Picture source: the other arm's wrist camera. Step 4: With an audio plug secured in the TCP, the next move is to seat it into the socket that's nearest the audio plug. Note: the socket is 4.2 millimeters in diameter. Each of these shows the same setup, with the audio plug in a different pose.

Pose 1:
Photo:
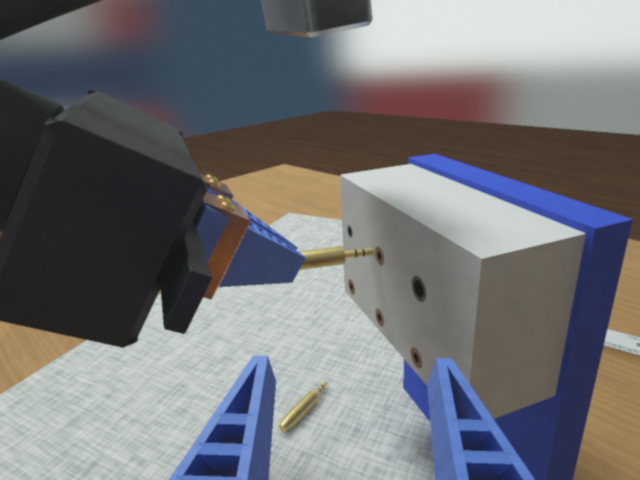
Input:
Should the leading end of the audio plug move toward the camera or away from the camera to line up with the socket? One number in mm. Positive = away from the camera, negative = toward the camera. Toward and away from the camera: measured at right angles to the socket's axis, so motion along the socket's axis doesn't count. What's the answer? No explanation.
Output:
-5.3
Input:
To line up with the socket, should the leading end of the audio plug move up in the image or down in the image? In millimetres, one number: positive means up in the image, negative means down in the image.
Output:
-2.6
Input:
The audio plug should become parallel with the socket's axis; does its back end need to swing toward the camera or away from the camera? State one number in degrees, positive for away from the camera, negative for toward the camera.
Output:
-6
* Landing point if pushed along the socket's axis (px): [373, 251]

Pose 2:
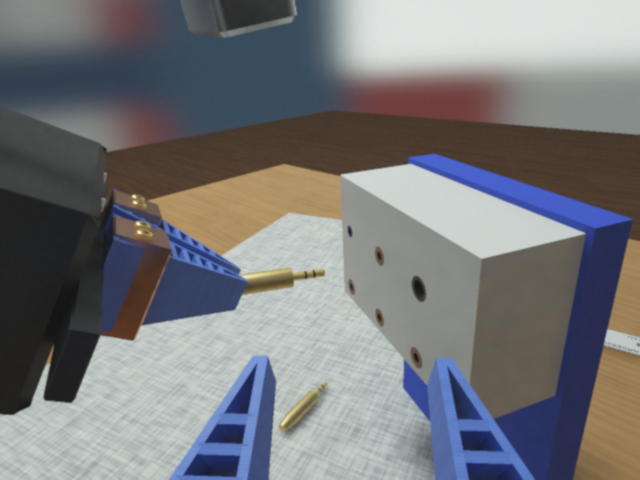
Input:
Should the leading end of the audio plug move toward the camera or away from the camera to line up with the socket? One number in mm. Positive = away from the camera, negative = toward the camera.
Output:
2.6
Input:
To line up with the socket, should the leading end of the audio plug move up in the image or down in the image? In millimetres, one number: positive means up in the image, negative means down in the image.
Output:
1.7
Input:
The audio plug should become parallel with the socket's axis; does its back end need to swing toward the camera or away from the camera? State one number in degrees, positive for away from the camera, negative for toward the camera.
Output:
-2
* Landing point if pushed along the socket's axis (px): [382, 259]

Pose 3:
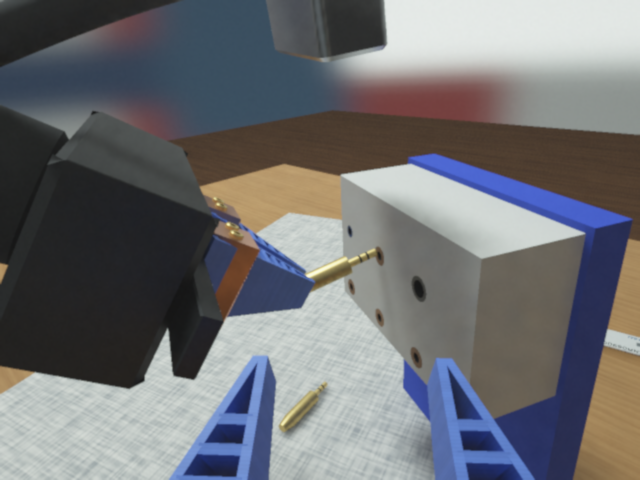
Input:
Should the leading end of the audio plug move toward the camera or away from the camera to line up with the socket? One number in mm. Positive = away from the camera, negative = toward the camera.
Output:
-0.2
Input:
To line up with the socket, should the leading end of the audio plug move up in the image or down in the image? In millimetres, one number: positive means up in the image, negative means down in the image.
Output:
-2.1
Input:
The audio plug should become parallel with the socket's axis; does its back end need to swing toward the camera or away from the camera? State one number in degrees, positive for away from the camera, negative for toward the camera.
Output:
-7
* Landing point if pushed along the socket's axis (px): [378, 251]

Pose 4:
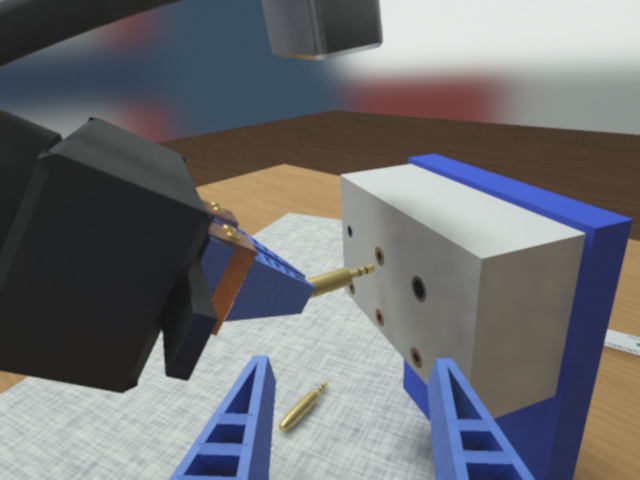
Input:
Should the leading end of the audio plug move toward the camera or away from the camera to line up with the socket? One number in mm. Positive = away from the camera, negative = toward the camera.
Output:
-5.8
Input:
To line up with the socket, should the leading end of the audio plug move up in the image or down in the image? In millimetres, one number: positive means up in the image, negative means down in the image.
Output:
4.5
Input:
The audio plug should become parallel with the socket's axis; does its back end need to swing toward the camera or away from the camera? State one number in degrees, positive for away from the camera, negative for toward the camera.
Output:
7
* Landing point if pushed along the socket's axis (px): [376, 267]

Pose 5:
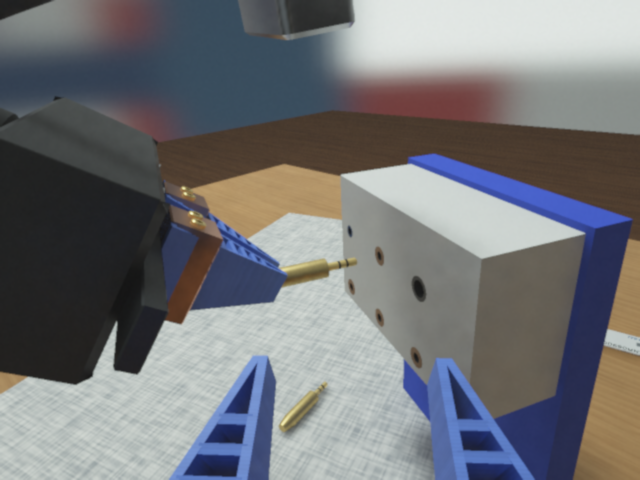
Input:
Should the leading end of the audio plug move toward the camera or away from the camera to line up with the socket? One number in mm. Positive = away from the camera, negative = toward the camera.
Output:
0.0
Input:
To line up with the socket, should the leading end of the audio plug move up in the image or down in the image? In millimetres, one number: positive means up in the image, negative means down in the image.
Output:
0.0
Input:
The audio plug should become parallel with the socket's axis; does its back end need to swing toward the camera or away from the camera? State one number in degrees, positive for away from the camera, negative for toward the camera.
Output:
0
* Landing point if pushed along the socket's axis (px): [379, 256]

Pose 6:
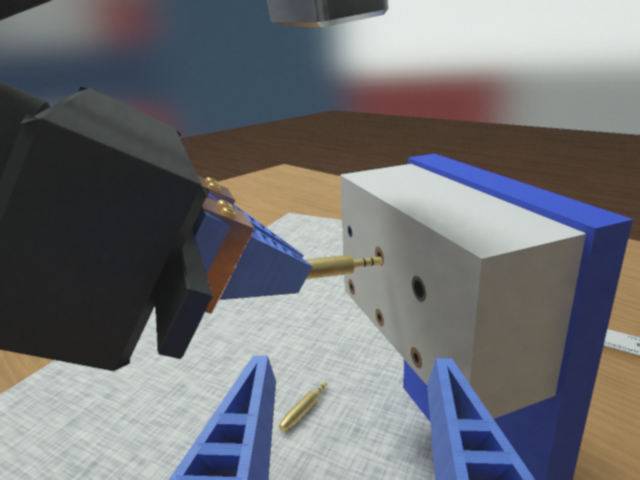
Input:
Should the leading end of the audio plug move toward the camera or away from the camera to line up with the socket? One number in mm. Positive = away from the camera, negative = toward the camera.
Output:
4.2
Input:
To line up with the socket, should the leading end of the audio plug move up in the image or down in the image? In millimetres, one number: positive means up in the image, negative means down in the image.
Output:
2.1
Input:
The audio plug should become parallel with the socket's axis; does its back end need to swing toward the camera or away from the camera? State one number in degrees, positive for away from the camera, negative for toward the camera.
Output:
-1
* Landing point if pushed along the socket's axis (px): [384, 260]

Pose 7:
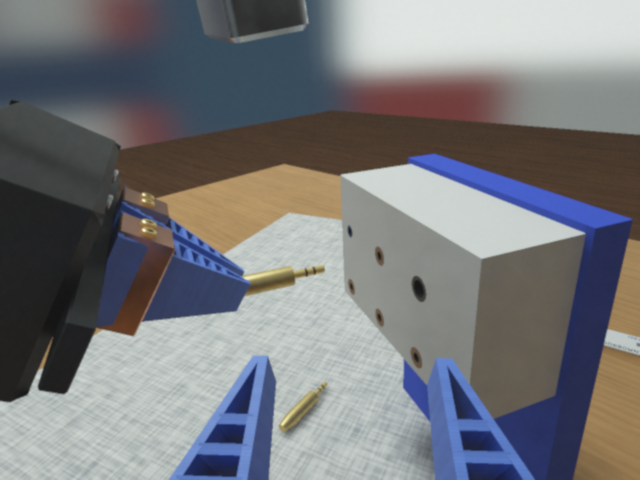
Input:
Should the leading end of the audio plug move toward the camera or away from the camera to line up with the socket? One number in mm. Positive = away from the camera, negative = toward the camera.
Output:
-0.1
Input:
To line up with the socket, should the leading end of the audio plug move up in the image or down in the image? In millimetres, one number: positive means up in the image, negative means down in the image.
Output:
0.1
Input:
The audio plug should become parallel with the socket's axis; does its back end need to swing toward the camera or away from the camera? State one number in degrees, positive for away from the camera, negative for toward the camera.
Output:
0
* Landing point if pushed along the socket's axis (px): [379, 256]

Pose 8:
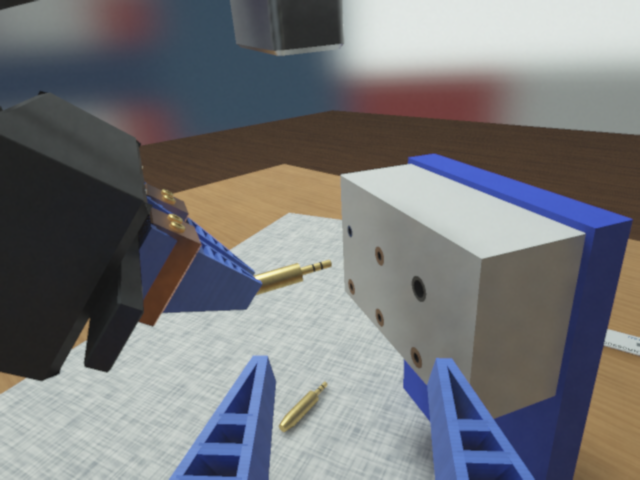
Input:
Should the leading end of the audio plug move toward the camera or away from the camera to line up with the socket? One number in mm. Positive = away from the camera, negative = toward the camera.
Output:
-2.4
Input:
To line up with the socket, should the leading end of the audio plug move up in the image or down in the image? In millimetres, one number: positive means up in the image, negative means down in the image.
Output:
-1.5
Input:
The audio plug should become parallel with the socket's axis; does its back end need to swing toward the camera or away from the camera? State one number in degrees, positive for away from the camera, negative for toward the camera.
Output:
-4
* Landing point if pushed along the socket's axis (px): [376, 253]
